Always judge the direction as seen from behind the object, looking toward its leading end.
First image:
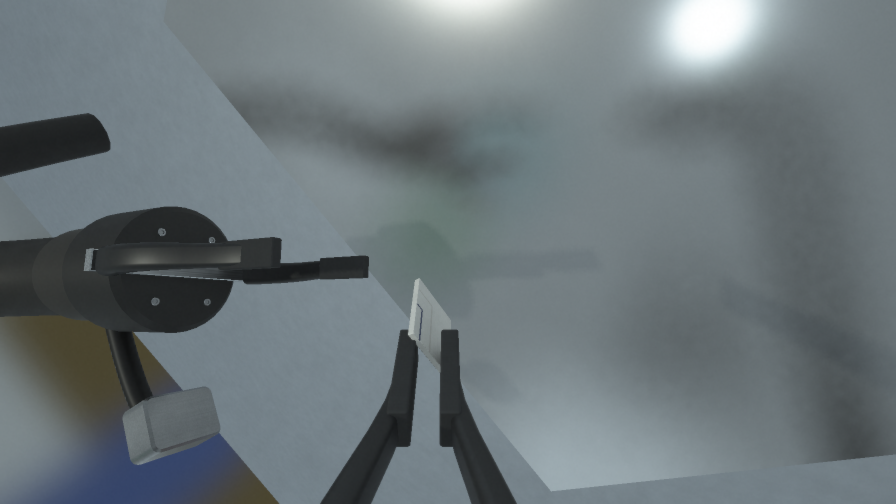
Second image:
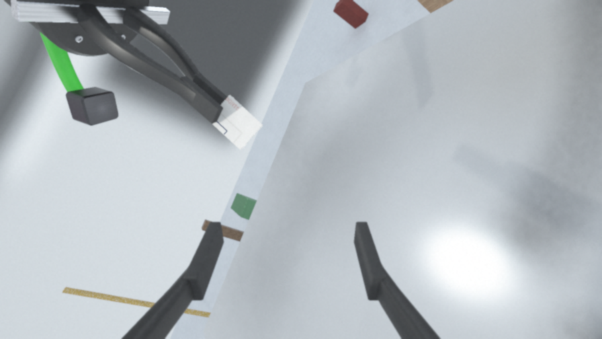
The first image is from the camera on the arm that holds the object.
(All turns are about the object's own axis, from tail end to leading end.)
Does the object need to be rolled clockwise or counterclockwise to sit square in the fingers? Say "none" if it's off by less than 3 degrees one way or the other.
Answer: Clockwise
